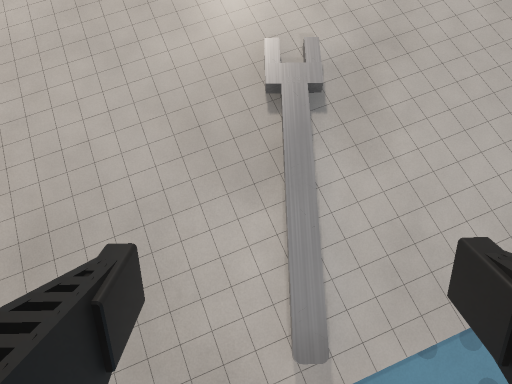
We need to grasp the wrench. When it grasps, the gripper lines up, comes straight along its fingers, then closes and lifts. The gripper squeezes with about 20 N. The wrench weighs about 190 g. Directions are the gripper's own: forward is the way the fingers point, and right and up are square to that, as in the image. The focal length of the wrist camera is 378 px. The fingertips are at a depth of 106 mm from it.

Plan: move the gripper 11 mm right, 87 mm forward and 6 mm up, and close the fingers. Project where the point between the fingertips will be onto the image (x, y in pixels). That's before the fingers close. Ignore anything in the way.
(300, 159)

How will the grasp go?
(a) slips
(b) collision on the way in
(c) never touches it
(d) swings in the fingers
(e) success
e

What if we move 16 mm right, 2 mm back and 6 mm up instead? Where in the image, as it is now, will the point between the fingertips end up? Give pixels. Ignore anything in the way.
(357, 254)

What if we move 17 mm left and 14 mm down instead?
(235, 312)

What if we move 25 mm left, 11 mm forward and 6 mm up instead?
(208, 233)

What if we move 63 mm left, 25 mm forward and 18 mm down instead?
(113, 277)

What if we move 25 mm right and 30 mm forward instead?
(357, 222)

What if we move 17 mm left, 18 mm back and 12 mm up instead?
(227, 272)

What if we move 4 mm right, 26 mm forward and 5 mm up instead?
(301, 213)

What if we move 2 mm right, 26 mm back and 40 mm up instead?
(328, 158)
